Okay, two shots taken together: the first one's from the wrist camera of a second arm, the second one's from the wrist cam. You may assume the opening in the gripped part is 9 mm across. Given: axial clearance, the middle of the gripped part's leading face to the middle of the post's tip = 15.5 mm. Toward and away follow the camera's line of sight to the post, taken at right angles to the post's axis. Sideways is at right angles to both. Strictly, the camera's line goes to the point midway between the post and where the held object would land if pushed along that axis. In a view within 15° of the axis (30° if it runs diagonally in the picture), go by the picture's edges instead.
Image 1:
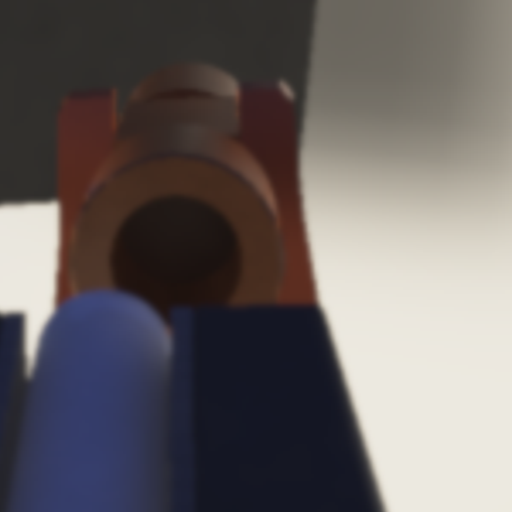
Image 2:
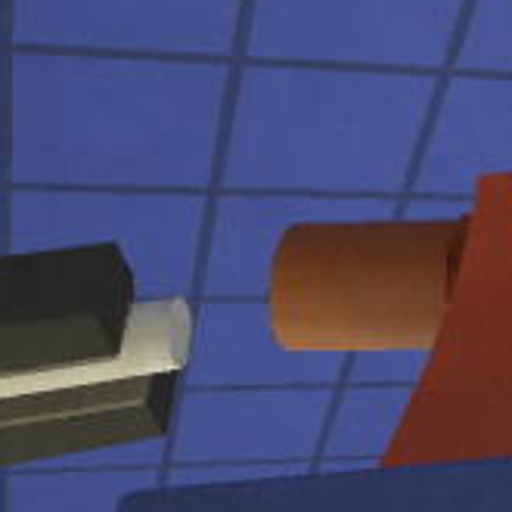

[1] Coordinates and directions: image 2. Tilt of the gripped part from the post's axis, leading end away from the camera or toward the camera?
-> away

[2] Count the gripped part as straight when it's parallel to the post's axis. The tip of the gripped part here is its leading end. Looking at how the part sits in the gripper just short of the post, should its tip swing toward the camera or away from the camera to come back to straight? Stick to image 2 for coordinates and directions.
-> Its tip should swing 6° toward the camera.

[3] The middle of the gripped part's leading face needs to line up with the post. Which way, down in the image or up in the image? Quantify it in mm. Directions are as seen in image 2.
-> 3.2 mm down

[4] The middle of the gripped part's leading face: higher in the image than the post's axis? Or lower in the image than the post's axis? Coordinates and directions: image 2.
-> higher

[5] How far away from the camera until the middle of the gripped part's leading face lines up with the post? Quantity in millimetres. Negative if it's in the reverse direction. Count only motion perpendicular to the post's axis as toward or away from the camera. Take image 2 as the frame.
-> 3.1

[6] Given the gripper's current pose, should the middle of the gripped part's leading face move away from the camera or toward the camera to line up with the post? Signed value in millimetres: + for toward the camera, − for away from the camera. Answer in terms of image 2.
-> -3.1

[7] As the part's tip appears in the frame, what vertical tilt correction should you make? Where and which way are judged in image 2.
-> Tip tilted down

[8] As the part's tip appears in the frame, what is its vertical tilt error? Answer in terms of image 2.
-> Tip tilted up
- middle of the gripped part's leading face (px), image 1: [176, 261]
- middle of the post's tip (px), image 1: [103, 356]
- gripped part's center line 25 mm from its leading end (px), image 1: [181, 213]
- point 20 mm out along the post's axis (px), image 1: [113, 253]
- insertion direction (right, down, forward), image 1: [0.00, 0.18, -0.98]
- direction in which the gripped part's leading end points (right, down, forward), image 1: [-0.01, 0.01, -1.00]
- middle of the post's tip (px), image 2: [179, 331]
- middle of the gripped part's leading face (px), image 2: [291, 285]
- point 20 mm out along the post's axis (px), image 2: [334, 306]
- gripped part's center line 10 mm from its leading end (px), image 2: [367, 284]
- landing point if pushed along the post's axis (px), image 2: [170, 305]
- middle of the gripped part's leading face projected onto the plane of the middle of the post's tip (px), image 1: [175, 342]

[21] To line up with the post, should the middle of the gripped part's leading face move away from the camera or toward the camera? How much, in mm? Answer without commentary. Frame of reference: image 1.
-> 1.1 mm away

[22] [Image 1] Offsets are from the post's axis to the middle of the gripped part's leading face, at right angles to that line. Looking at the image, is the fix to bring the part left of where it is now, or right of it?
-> The fix is to bring it left.

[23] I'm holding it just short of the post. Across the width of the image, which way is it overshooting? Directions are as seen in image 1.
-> To the right.

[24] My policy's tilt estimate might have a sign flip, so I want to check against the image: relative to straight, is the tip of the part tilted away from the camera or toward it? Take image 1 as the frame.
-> The tip is tilted toward the camera.

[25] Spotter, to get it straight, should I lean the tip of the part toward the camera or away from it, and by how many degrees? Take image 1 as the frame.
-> Away from the camera, 10°
